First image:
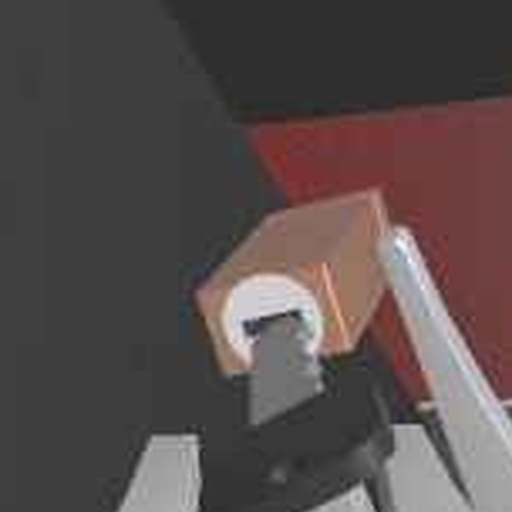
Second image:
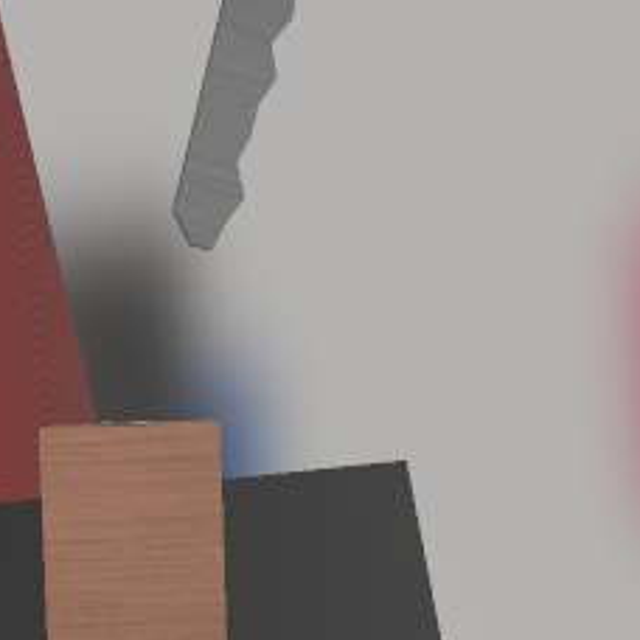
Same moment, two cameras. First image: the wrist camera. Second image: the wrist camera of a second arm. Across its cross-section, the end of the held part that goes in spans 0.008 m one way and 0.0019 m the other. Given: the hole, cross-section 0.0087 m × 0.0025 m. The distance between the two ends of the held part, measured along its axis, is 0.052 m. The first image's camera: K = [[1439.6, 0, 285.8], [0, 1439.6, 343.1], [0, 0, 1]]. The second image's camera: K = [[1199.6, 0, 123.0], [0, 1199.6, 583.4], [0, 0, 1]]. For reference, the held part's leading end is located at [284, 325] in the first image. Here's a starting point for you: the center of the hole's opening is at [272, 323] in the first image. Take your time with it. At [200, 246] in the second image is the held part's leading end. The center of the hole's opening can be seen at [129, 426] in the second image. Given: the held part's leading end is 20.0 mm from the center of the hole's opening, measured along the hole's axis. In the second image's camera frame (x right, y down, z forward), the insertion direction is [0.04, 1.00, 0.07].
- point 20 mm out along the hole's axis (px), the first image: [231, 379]
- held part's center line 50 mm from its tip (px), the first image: [294, 493]
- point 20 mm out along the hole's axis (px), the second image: [122, 239]
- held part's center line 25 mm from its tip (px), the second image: [255, 22]
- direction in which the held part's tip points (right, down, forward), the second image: [-0.23, 0.97, 0.08]
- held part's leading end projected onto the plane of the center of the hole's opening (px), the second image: [206, 426]
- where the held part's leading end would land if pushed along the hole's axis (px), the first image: [321, 272]
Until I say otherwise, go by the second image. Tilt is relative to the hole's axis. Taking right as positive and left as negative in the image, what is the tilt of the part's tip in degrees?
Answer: -16°
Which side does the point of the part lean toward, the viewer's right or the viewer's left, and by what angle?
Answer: The viewer's left, 16°
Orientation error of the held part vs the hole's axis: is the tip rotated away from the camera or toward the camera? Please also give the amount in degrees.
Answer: 0 deg
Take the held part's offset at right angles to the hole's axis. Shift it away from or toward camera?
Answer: Toward
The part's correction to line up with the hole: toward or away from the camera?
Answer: Toward
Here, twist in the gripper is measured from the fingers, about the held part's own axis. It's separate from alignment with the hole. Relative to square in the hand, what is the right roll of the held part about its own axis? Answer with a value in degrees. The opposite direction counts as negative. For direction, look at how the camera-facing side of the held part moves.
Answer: 26
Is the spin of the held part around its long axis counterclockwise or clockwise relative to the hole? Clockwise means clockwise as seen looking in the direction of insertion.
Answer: counterclockwise
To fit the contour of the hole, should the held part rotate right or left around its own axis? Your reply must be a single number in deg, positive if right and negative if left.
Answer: -11
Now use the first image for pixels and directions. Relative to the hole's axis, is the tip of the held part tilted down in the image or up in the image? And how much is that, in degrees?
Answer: down, 4 deg
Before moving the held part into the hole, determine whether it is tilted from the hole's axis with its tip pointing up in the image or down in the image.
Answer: down
